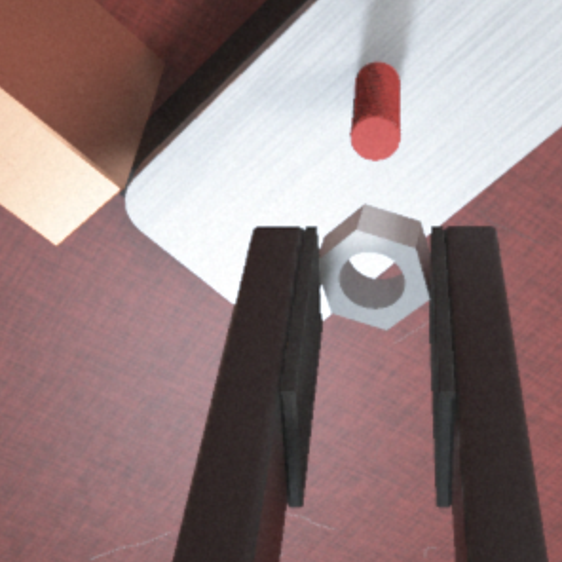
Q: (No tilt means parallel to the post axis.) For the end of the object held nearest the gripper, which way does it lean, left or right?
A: left
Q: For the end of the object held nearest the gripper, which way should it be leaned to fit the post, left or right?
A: right
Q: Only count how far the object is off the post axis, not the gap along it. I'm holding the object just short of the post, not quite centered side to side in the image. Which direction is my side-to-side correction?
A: Leftward.
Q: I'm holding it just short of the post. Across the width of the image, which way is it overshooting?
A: To the right.
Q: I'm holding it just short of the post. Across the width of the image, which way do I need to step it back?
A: To the left.
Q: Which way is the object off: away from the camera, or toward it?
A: away
